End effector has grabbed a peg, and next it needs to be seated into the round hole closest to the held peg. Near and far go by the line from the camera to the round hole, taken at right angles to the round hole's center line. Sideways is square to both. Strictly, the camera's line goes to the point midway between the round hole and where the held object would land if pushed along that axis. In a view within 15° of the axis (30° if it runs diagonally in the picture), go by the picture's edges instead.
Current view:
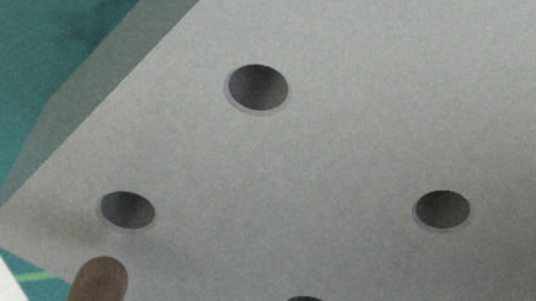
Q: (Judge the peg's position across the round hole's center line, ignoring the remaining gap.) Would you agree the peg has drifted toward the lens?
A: No

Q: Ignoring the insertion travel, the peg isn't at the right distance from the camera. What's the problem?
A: It's too far from the camera.

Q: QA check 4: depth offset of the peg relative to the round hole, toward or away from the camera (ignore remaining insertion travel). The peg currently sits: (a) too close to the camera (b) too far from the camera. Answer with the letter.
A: b
